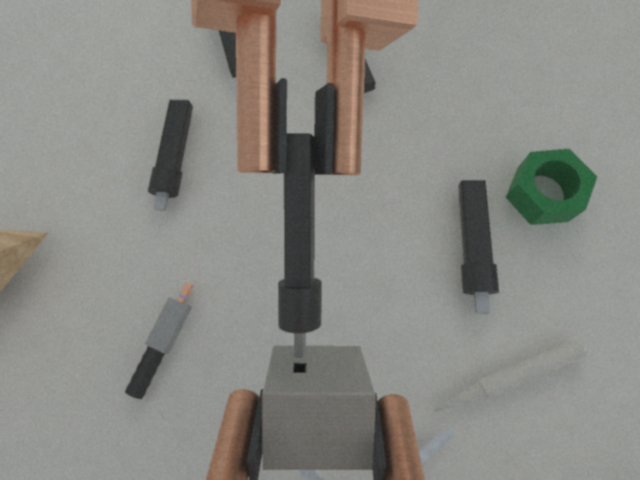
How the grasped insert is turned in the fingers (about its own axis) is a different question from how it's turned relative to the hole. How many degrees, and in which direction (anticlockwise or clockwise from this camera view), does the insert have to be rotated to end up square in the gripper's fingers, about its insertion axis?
24°, anticlockwise

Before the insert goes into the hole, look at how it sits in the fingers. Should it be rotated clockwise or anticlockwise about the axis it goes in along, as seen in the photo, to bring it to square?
It should be rotated anticlockwise.

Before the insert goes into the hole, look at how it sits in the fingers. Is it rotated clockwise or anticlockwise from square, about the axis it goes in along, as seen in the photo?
It's rotated clockwise from square.
